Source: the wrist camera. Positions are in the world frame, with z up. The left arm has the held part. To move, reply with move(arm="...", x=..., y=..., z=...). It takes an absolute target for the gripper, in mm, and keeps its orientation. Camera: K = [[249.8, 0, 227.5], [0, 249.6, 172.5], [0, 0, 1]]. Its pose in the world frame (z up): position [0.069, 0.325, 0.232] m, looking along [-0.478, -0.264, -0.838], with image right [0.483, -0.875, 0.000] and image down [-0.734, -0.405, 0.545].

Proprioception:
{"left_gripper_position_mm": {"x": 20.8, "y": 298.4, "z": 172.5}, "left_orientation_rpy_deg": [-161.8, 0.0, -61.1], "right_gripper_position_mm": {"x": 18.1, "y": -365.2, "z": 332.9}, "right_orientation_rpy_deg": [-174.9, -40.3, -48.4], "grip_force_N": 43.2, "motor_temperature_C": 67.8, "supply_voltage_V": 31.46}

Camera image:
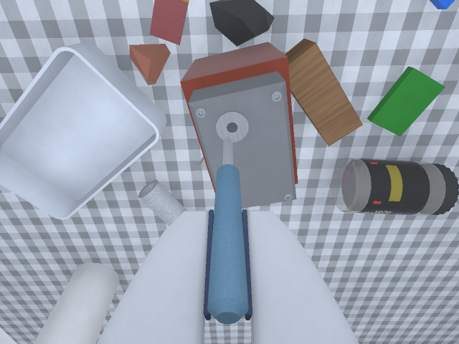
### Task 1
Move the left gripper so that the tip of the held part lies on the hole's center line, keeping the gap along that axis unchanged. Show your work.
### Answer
Now at {"x": 20.8, "y": 298.4, "z": 172.5}
Move by {"x": 4.1, "y": -0.3, "z": 0.0}
x: 20.8 + 4.1 = 24.9
y: 298.4 - 0.3 = 298.1
z: 172.5 + 0.0 = 172.5
So: move(arm="left", x=24.9, y=298.1, z=172.5)
